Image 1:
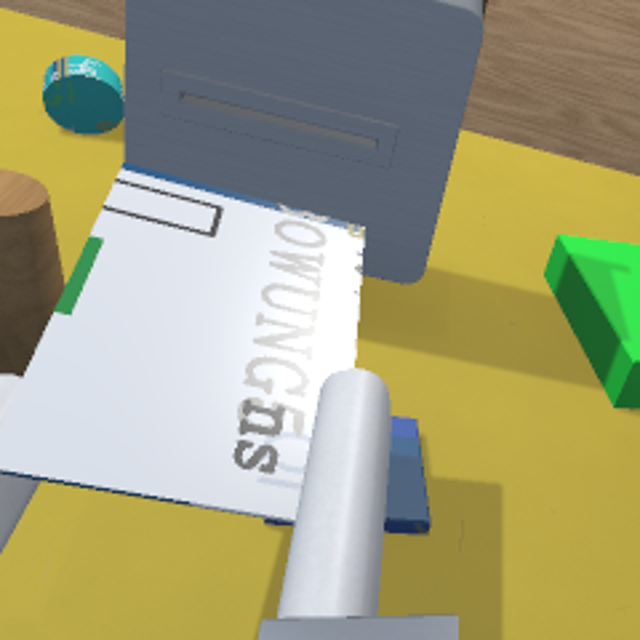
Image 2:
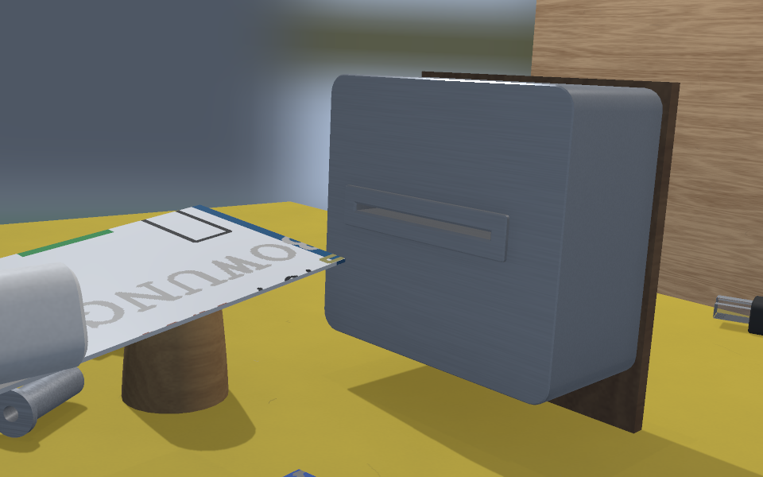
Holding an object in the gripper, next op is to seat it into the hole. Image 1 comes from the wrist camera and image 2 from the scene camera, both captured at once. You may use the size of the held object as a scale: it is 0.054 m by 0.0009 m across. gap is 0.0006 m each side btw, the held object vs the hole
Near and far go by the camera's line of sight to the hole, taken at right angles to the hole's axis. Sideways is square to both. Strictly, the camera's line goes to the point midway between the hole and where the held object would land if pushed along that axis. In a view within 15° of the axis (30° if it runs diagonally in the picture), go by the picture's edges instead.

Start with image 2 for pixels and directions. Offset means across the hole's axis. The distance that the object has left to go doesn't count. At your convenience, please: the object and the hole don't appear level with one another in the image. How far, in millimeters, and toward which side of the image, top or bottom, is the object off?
Toward the top, 2.1 mm
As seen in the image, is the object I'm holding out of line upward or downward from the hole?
upward
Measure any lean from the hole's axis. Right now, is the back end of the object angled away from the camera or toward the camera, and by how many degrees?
Toward the camera, 2.8 degrees
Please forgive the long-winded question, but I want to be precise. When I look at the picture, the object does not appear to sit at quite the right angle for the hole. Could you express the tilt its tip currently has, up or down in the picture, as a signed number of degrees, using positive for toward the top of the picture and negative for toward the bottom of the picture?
+8.6°
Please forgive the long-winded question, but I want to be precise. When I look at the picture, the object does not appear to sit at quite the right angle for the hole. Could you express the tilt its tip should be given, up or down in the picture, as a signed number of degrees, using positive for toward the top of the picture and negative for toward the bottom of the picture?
-8.6°
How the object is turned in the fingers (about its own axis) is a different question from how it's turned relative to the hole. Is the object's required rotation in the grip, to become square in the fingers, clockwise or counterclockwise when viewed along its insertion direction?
Counterclockwise
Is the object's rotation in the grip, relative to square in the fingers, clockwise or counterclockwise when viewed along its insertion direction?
Clockwise
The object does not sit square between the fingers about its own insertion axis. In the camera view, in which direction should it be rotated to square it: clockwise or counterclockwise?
Counterclockwise
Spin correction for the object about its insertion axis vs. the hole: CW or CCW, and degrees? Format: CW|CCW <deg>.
CCW 5.7
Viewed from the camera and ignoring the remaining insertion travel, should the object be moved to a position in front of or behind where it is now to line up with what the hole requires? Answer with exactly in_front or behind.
behind
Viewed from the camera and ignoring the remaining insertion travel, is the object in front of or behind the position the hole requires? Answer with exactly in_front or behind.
in_front
